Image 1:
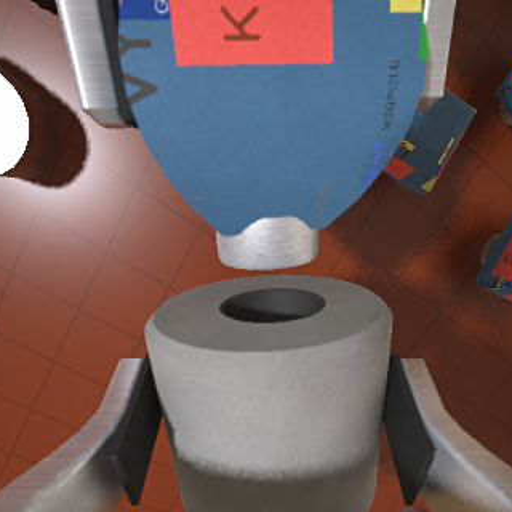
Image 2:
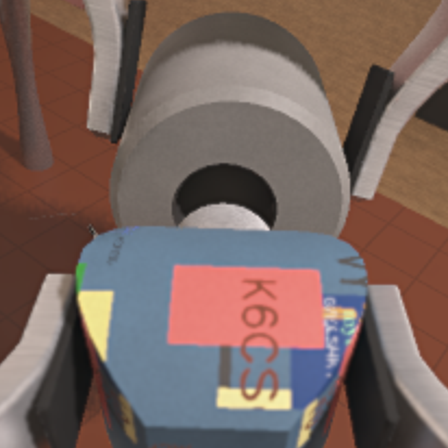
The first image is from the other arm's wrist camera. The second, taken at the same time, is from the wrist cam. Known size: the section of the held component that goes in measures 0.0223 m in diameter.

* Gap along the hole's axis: 10.1 mm
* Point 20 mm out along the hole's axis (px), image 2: (223, 265)
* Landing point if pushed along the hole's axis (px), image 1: (270, 301)
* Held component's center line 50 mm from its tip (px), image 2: (217, 433)

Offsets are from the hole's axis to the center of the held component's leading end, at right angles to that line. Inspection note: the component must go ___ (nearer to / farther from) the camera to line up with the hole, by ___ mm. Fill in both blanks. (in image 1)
Nearer to, 2.1 mm

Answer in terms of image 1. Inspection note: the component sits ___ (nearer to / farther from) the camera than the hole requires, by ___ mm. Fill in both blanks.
Farther from, 2.1 mm
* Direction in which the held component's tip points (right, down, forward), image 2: [0.02, -0.70, 0.72]
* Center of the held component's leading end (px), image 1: (268, 257)
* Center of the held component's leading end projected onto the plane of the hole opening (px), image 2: (223, 219)
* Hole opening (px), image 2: (224, 211)
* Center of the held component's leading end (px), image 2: (223, 244)
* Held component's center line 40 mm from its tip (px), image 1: (257, 23)
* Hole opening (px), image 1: (272, 303)
